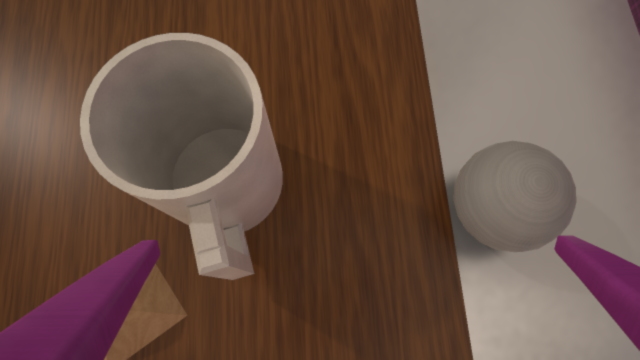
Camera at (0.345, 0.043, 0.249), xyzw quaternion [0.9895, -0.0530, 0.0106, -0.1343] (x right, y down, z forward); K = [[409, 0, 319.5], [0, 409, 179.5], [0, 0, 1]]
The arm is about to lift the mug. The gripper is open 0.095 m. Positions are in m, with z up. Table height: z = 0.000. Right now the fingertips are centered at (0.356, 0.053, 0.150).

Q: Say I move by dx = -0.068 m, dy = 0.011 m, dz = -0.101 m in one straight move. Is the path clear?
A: Yes.

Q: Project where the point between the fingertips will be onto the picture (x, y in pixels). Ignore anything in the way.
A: (195, 261)

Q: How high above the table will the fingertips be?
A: 0.049 m
